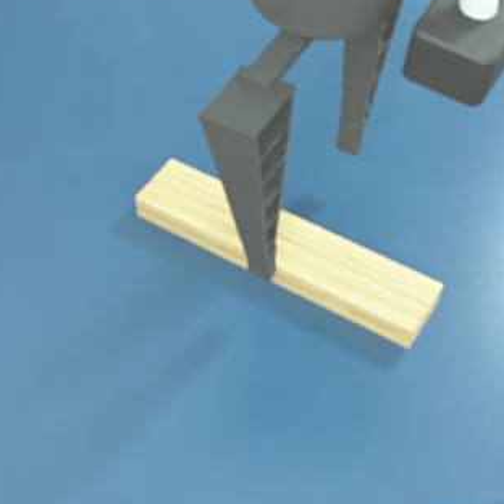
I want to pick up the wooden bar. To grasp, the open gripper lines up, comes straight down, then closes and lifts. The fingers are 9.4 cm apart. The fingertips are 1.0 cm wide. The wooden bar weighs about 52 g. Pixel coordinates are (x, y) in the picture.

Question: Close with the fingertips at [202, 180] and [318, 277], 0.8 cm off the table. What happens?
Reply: A finger hits the wooden bar on the way in.
